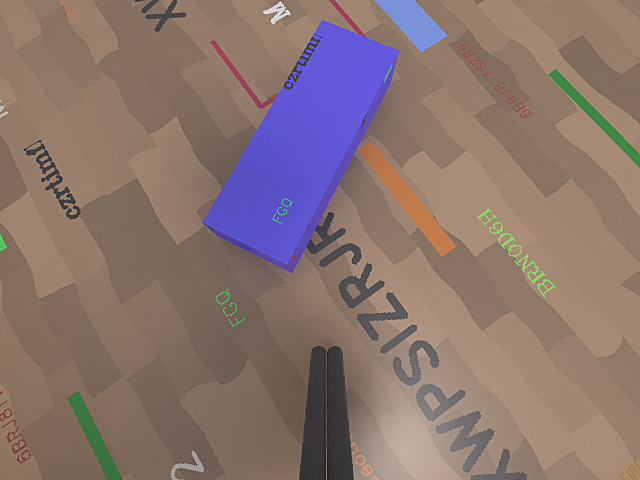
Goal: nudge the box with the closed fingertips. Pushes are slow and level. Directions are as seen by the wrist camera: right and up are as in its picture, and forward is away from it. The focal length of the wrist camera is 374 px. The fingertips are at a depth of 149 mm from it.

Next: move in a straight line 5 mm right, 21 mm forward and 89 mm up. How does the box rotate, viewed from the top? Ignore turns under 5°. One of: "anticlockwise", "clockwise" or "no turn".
no turn
